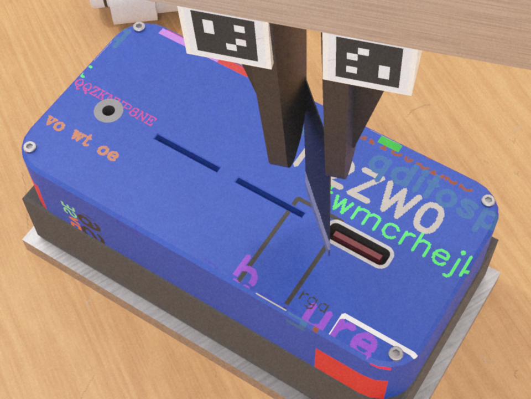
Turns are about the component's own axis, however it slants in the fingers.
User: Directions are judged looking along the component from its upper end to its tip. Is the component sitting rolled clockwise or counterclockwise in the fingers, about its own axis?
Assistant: Counterclockwise

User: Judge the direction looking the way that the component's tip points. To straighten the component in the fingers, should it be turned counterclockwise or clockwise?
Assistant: Clockwise

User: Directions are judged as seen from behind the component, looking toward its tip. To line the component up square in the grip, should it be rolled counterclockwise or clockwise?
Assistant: Clockwise

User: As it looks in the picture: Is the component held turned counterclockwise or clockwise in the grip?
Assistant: Counterclockwise
